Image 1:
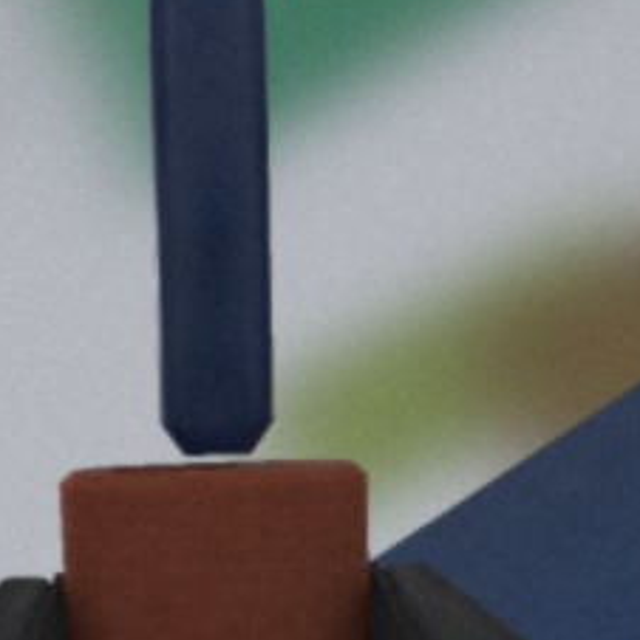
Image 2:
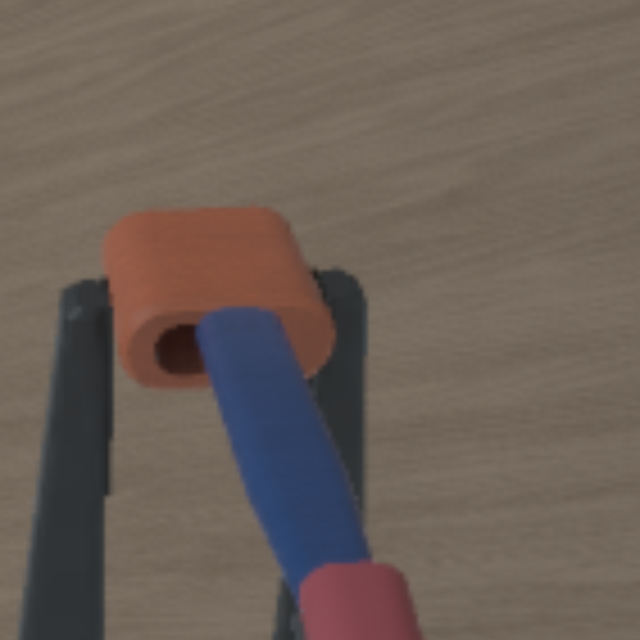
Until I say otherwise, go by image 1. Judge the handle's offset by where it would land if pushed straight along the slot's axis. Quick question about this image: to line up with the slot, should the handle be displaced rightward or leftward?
It should be displaced leftward.
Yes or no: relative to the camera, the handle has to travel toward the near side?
Yes
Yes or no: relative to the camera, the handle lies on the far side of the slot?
Yes
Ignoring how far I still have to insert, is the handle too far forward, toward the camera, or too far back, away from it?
It's too far back.
